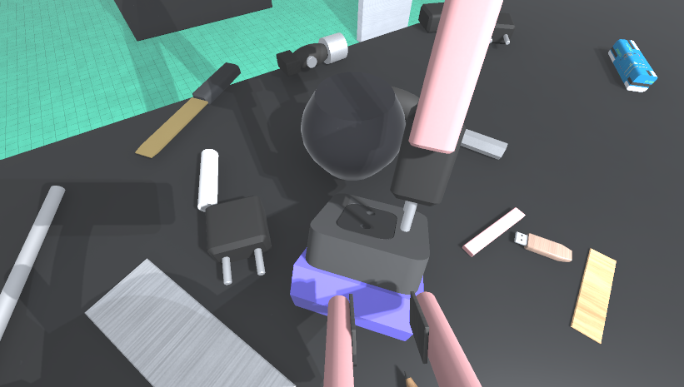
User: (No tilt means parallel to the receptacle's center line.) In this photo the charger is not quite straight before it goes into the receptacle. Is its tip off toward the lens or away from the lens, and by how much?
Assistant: Away from the lens, 4.6°
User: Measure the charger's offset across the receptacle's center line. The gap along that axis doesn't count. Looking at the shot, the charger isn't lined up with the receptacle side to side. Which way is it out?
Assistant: Right
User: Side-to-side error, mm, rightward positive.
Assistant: 18.7 mm
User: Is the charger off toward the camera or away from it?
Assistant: toward
